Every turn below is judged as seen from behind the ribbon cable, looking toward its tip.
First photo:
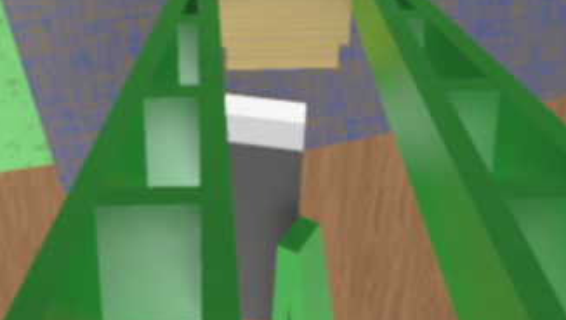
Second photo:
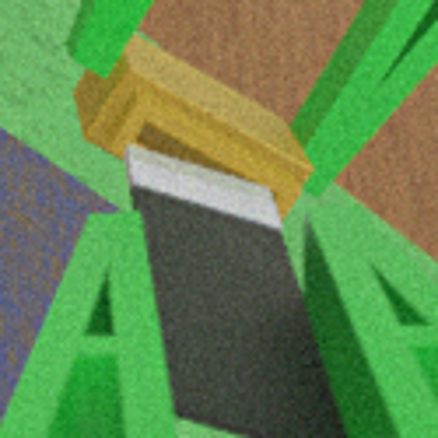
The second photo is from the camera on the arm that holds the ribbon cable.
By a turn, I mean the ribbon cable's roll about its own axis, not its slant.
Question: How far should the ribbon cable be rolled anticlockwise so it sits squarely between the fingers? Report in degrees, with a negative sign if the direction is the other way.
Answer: +20
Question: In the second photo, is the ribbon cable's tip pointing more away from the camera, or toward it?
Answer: away
